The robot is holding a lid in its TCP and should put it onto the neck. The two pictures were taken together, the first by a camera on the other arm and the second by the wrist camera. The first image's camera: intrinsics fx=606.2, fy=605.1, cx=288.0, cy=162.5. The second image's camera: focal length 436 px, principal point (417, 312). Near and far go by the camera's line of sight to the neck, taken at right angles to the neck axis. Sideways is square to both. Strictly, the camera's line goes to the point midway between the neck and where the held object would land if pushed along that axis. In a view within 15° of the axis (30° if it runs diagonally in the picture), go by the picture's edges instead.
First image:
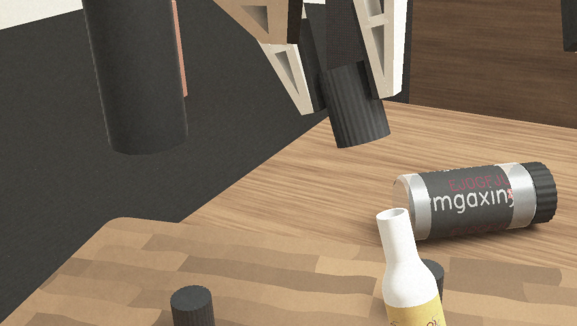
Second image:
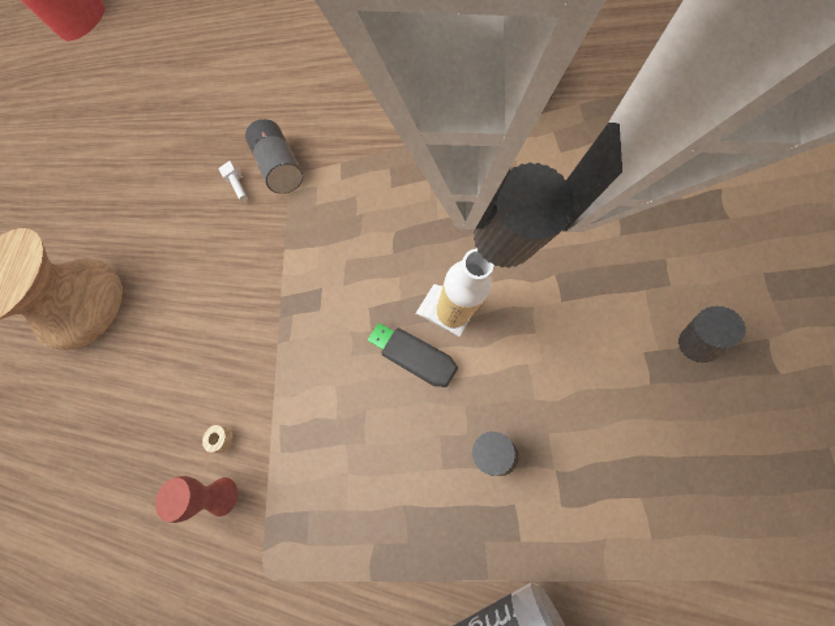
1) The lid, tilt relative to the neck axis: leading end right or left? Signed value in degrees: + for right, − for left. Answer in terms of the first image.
2
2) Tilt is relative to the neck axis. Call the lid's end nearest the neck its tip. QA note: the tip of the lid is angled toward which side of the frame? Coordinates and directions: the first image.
Right
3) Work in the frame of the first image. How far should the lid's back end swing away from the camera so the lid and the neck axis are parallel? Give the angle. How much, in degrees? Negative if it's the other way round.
-3
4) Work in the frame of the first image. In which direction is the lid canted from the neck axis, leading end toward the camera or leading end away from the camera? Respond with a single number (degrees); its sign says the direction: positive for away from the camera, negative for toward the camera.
-3
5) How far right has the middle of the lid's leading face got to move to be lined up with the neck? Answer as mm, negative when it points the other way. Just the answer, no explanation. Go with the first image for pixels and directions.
3
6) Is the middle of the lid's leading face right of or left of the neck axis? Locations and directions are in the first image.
left
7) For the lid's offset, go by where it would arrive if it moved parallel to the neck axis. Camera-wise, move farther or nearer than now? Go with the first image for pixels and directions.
Nearer
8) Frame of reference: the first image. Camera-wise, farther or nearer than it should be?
Farther
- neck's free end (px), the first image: (391, 213)
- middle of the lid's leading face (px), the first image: (363, 140)
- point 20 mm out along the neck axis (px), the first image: (378, 157)
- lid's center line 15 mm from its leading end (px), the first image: (352, 97)
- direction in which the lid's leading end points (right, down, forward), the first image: [0.28, 0.95, 0.11]
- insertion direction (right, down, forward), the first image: [0.25, 0.95, 0.17]
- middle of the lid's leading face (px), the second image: (505, 236)
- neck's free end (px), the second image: (478, 263)
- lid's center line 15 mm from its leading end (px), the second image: (520, 217)
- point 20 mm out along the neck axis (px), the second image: (488, 244)
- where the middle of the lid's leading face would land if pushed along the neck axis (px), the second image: (488, 263)
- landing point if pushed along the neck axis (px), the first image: (381, 214)
